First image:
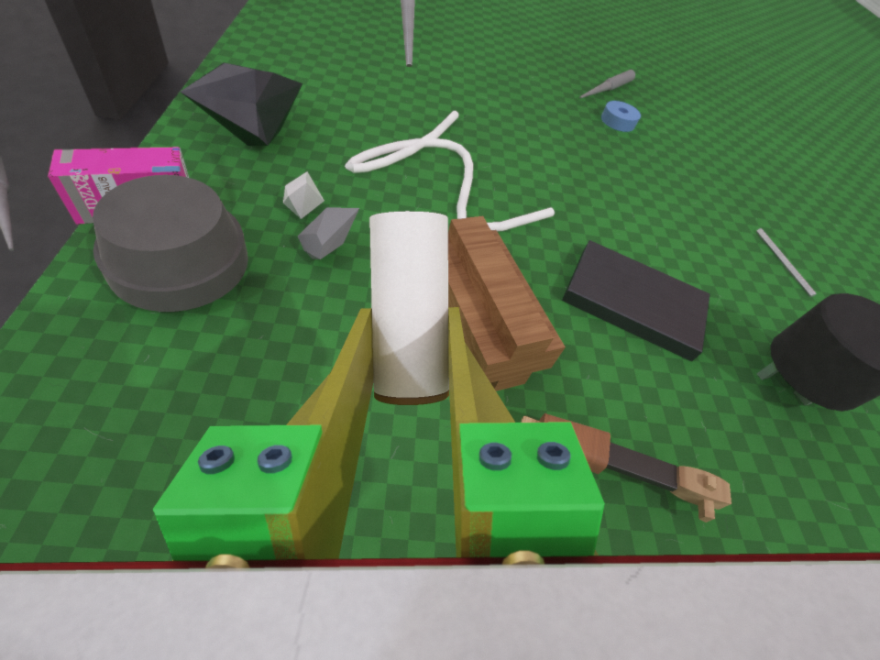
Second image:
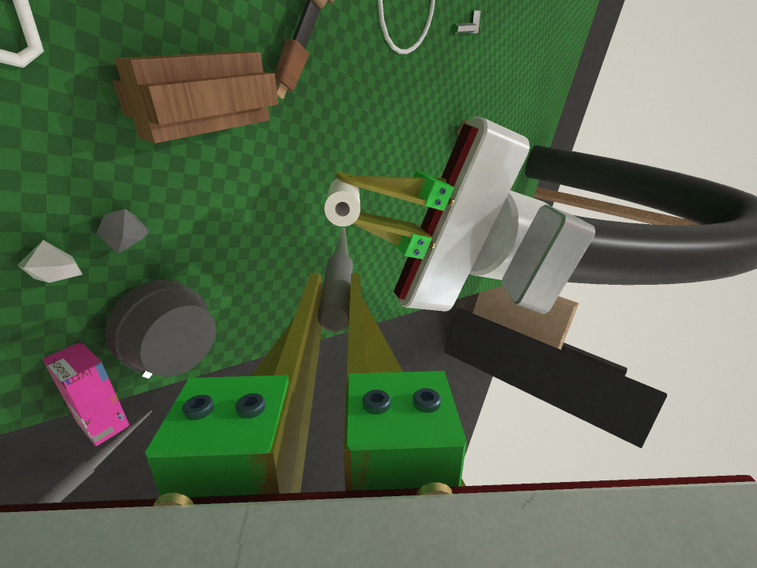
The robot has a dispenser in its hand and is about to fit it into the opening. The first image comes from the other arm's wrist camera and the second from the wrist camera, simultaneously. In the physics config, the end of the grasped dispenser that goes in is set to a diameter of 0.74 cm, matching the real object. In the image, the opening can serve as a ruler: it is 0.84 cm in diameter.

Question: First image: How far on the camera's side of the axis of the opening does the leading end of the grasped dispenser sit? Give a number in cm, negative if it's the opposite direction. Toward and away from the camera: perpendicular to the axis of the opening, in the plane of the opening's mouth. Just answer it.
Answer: 0.13
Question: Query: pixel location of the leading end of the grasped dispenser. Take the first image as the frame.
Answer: (409, 65)
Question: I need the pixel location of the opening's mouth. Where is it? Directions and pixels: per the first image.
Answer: (408, 218)
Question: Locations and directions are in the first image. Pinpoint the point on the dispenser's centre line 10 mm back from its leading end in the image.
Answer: (408, 24)
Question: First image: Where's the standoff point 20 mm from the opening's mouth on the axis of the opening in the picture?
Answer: (407, 139)
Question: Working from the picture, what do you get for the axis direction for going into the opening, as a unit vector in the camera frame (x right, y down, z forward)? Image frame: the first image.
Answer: [0.01, 1.00, 0.08]
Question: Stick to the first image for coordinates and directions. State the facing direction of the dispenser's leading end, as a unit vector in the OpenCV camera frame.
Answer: [0.02, 1.00, 0.08]
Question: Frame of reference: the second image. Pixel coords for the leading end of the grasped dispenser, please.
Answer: (343, 228)
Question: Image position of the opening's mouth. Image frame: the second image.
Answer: (342, 209)
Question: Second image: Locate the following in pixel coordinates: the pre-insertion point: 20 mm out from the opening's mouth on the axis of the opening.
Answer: (341, 218)
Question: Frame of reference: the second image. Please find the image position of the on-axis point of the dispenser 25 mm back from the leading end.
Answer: (341, 246)
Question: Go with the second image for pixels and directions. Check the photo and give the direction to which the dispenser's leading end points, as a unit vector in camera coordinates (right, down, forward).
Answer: [-0.05, -0.43, 0.90]
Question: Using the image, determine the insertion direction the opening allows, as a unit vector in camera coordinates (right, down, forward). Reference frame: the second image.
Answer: [-0.06, -0.42, 0.90]
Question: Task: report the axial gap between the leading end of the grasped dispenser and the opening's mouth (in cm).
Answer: 3.79 cm
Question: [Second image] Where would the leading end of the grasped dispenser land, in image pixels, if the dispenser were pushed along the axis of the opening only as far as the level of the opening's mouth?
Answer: (345, 208)
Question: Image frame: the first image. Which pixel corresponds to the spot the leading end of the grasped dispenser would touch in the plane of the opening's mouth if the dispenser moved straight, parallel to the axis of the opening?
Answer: (411, 217)
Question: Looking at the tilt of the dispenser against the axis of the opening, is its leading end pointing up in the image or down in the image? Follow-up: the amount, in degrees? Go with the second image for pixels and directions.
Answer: 0 degrees
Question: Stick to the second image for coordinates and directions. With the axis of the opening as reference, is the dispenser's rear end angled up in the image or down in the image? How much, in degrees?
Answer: 0 degrees
